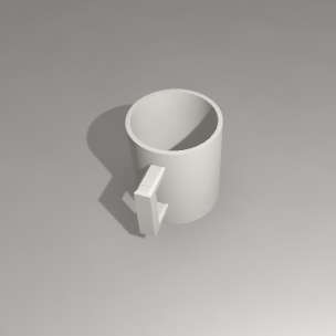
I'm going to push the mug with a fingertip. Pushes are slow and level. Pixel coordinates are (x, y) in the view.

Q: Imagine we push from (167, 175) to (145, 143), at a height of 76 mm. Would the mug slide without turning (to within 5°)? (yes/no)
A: no
